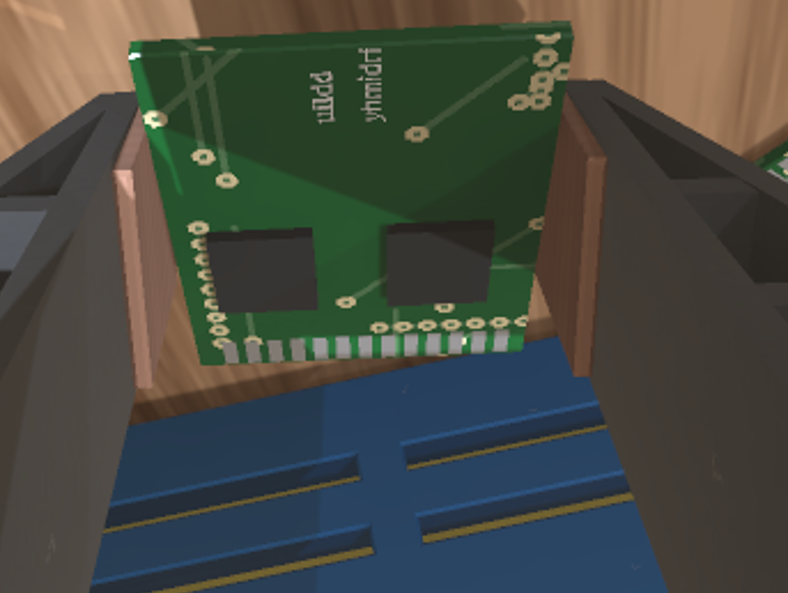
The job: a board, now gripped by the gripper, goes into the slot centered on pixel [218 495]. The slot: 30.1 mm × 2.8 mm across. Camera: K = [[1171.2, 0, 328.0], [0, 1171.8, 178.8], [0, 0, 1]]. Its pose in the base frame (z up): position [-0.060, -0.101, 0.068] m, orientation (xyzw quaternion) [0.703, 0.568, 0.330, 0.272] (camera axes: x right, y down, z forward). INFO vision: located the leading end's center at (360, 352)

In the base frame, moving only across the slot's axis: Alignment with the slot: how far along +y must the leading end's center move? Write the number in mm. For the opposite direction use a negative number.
-18.1

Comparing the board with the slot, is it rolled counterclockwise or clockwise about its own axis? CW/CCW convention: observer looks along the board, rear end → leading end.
Clockwise

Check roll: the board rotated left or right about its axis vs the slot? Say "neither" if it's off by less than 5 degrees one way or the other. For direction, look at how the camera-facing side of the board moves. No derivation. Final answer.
Left

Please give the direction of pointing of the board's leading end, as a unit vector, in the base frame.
[0.99, -0.10, 0.00]

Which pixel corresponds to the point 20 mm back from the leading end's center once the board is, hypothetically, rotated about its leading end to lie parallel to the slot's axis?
(330, 222)

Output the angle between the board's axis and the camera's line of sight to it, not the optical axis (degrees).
31

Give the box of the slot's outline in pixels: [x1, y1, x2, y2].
[79, 454, 359, 536]

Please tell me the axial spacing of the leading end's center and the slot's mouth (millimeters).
23.1

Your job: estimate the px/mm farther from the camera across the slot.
8.6

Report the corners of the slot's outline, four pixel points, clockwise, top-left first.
(79, 511), (354, 454), (359, 478), (80, 536)

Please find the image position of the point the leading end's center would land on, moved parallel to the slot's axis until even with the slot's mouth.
(385, 462)

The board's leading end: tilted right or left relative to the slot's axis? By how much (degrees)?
6 degrees left
